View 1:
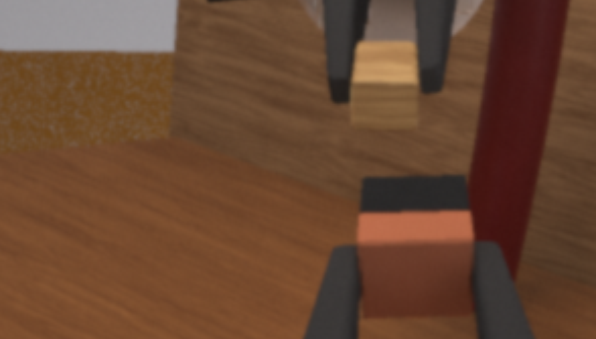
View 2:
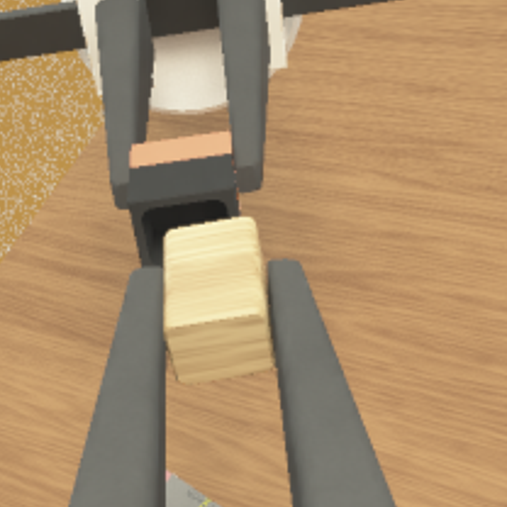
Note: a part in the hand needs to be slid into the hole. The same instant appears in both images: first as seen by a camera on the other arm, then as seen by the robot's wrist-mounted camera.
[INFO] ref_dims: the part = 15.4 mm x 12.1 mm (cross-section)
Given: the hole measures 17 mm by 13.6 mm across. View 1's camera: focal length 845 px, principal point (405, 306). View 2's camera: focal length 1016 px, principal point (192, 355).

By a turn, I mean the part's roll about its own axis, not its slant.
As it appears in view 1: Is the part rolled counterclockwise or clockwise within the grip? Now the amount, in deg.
8 degrees clockwise
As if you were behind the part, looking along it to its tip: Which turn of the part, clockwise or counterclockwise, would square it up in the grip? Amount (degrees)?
8 degrees clockwise
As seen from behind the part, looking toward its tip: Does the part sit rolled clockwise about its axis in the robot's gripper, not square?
No
